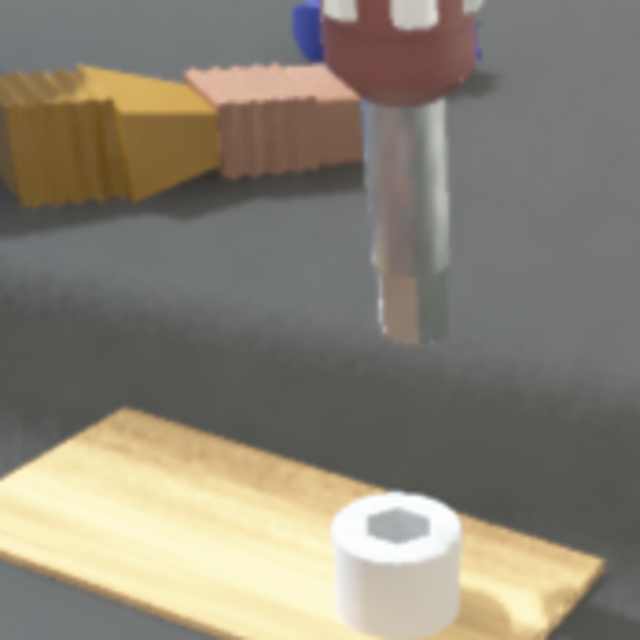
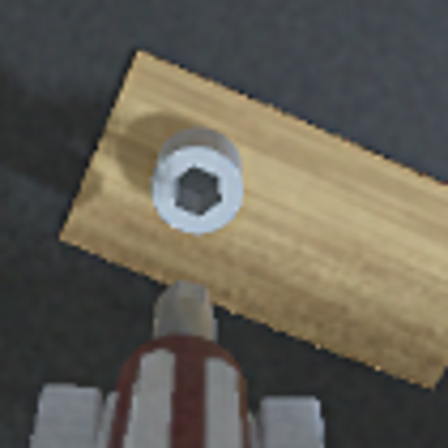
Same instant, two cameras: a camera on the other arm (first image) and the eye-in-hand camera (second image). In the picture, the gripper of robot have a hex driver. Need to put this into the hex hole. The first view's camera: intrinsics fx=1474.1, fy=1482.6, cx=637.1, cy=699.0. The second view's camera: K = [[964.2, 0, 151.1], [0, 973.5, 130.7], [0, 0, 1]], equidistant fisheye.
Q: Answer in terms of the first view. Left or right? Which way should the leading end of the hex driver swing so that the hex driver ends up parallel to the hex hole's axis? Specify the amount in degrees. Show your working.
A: Leading end at (415, 329)
30 mm back along its center line: (402, 96)
If it were straight, that would be at (414, 86)
The difference has a component of 12.0 px left
At about 8.79 px/mm, that's 12.0 / 8.79 = 1.4 mm
Its tail end leans asin(1.4 / 30) = 3° that way, so its leading end points right
Final answer: 3° left
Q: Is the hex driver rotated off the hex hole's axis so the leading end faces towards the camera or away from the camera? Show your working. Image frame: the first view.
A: Leading end at (415, 329)
30 mm back along its center line: (402, 96)
If it were straight, that would be at (414, 86)
The difference has a component of 8.9 px towards the camera
At about 2.63 px/mm, that's 8.9 / 2.63 = 3.4 mm
Its tail end leans asin(3.4 / 30) = 7° that way, so its leading end points away from the camera
Final answer: away
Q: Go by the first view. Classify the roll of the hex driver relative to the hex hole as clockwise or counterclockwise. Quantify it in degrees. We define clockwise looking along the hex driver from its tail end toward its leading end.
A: 7° counterclockwise
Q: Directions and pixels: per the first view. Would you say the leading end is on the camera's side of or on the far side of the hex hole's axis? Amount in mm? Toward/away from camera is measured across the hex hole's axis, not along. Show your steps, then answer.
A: The first view: leading end at (415, 329), hex hole at (397, 525)
The second view: leading end at (185, 305), hex hole at (196, 191)
Let g be the gap along the axis, d the offset away from the first view's camera, and s the offset to the right in the first view
s ≈ 2.5 mm
In the first view it looks 24.9 mm out along the axis: 0.85 g + 0.53 d = 24.9
In the second view it looks 18.5 mm out along the axis: 0.34 g + 0.91 d + 0.21 s = 18.5
Solving: g = 22.1 mm, d = 11.5 mm
Final answer: 11.5 mm to the far side
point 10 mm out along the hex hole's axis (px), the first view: (396, 458)
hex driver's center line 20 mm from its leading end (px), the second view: (183, 352)
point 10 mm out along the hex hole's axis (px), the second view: (194, 211)
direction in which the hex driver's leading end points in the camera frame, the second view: [0.05, -0.17, 0.98]
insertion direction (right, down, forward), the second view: [0.08, -0.28, 0.96]
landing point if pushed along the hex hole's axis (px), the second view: (191, 250)
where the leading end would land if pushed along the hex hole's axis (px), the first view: (415, 482)
